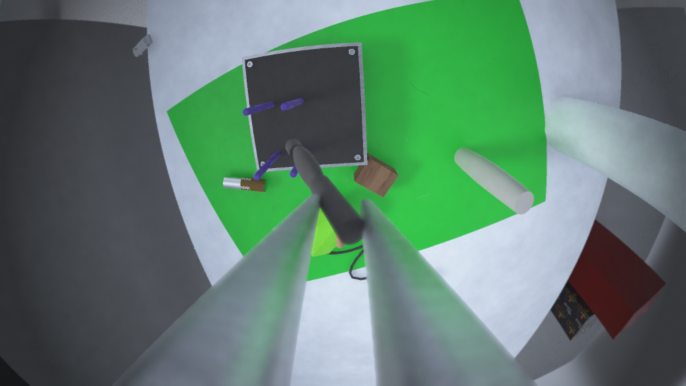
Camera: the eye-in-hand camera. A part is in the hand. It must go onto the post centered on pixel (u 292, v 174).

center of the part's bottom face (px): (292, 145)
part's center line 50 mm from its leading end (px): (312, 174)
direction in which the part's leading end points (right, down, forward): [-0.35, -0.41, 0.84]
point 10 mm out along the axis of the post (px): (289, 180)
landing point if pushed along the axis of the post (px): (296, 141)
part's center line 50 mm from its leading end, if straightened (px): (269, 175)
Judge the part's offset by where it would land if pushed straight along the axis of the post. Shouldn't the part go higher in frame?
No
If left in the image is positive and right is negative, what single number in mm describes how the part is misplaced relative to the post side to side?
-3.7 mm
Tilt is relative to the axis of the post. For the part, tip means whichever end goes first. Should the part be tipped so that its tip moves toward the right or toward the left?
Its tip should move toward the right.
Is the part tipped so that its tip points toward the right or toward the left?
Its tip points toward the left.
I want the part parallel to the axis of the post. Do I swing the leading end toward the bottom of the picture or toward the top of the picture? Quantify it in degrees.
down, 1 deg
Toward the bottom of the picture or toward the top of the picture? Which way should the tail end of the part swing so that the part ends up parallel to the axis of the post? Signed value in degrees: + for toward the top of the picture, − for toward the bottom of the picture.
1
